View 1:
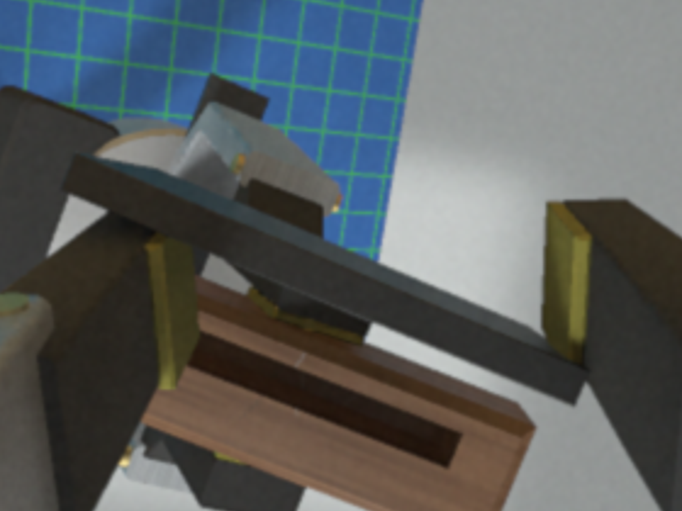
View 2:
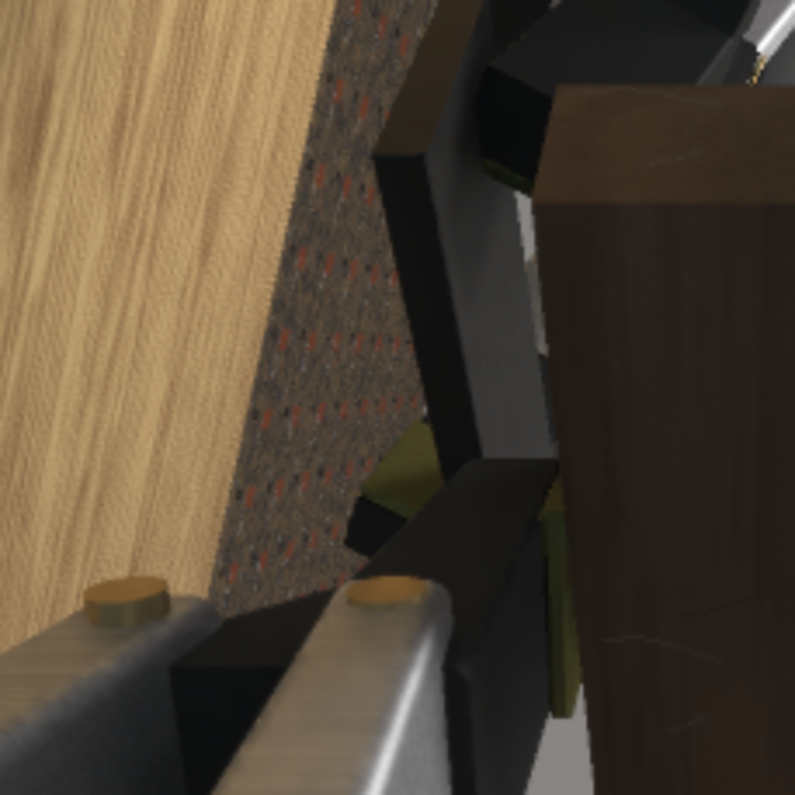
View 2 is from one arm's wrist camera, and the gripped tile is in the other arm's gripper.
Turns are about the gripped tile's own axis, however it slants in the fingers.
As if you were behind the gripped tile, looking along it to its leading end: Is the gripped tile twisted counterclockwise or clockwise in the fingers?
Clockwise
